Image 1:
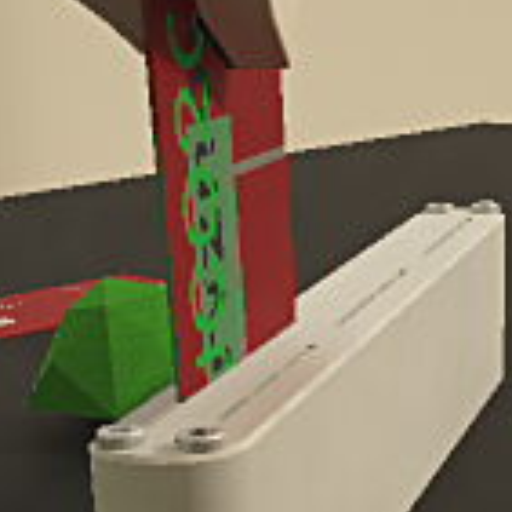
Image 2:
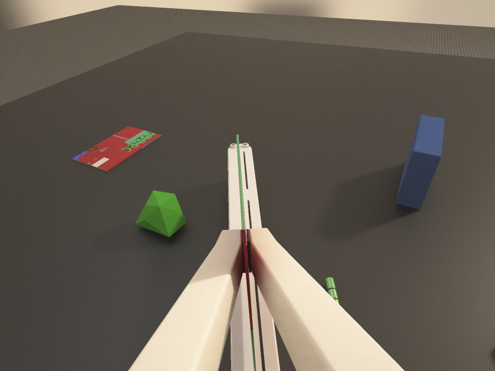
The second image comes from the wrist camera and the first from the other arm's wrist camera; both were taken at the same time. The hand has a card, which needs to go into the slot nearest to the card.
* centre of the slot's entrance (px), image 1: [261, 385]
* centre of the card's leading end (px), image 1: [242, 359]
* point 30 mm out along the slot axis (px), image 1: [251, 170]
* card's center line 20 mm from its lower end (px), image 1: [231, 218]
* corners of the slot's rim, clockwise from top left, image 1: [197, 433], [306, 346], [315, 346], [207, 434]
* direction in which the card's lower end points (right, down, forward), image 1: [0.08, 0.93, 0.37]
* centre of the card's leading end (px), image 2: [251, 314]
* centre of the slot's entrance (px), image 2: [259, 323]
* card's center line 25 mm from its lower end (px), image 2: [248, 283]
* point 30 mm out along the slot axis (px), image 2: [259, 287]
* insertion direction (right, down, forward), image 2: [0.02, 0.79, 0.61]
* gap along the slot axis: 3.0 mm
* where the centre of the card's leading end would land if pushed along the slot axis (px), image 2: [251, 317]
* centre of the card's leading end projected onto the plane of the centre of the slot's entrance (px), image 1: [243, 379]
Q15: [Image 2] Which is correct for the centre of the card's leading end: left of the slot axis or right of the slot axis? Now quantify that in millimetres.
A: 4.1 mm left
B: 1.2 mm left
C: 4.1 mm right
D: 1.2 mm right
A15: A
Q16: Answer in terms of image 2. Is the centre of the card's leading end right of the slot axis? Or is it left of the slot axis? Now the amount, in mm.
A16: 4.1 mm left
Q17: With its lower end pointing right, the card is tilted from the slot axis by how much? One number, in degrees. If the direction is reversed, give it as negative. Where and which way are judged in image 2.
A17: 2
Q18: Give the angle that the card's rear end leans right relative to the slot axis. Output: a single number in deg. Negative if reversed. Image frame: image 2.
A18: -2
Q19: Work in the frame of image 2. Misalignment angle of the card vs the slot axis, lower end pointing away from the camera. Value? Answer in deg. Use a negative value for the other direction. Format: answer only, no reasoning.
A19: 0
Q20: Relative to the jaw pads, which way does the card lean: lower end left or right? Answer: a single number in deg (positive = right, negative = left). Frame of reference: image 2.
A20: 2
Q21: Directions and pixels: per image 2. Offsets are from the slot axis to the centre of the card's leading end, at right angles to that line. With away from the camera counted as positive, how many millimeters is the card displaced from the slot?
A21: 3.3 mm
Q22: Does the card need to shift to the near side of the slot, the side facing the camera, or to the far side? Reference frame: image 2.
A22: near
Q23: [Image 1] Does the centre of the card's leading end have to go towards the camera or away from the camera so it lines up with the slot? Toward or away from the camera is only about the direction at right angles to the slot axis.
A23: towards
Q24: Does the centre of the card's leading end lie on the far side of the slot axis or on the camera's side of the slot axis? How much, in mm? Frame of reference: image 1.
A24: 4.6 mm to the far side
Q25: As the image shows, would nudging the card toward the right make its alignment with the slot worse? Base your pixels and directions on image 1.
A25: No
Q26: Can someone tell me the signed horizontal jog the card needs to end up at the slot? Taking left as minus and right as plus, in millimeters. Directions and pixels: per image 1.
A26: +2.6 mm
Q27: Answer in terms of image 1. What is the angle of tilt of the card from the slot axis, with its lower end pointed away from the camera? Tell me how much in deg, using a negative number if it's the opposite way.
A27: -1
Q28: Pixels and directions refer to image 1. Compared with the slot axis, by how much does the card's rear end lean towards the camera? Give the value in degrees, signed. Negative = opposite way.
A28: -1
